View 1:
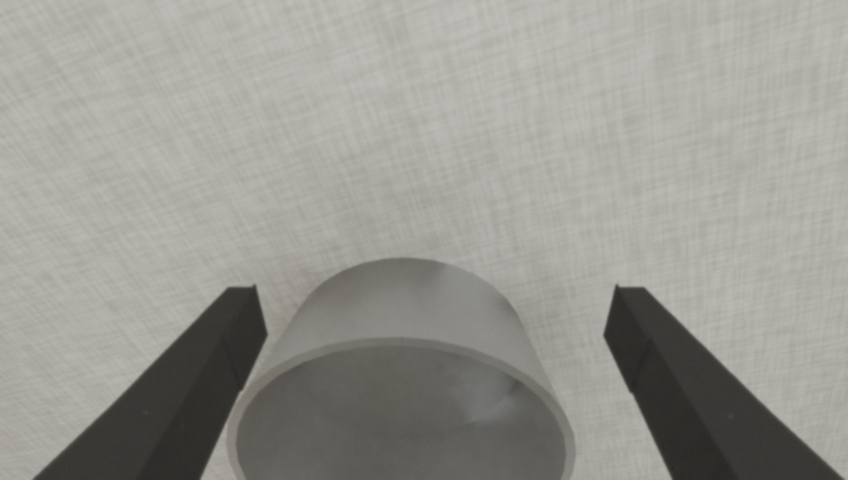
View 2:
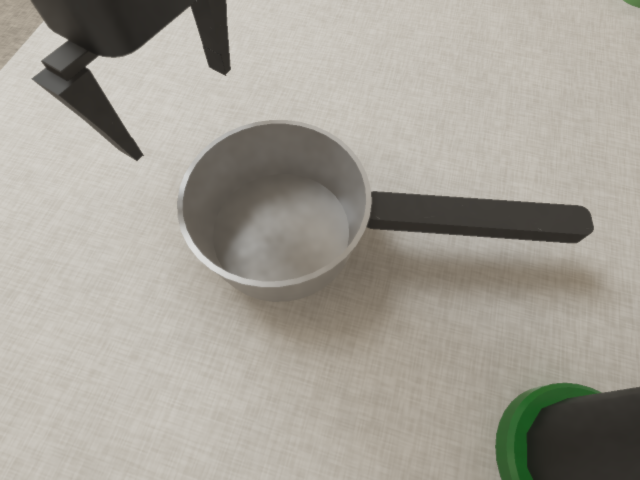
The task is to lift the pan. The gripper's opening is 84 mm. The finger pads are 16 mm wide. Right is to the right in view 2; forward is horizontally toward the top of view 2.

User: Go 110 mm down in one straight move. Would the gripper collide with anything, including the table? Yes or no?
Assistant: Yes
